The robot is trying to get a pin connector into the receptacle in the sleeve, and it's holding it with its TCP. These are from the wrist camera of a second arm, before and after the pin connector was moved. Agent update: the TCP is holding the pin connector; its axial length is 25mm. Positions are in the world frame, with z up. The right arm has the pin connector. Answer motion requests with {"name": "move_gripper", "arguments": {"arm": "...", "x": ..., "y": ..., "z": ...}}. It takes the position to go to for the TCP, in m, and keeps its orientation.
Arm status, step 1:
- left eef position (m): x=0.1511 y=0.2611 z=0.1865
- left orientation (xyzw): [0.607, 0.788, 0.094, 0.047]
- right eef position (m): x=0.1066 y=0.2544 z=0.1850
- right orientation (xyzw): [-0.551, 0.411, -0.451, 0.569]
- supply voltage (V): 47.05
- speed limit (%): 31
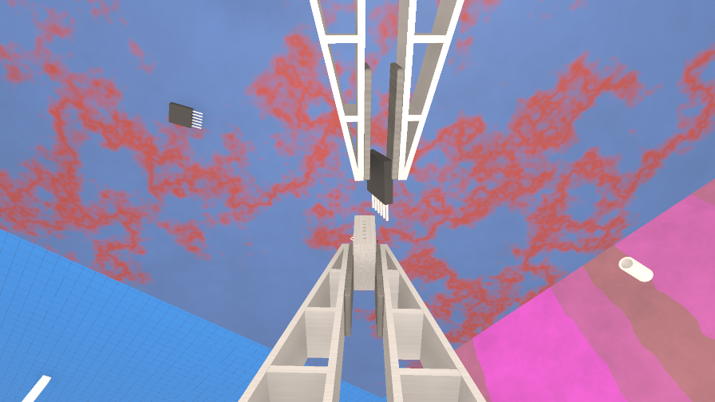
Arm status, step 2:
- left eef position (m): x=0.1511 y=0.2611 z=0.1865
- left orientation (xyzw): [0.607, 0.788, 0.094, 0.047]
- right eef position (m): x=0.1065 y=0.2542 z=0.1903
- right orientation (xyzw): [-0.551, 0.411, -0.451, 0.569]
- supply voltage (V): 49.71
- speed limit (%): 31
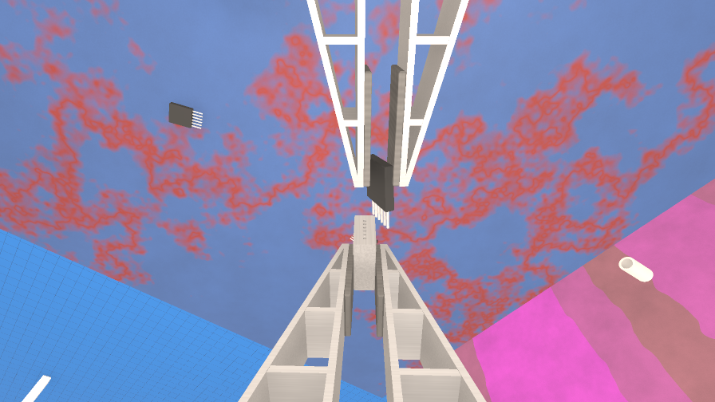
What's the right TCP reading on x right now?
0.1065
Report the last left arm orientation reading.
[0.607, 0.788, 0.094, 0.047]
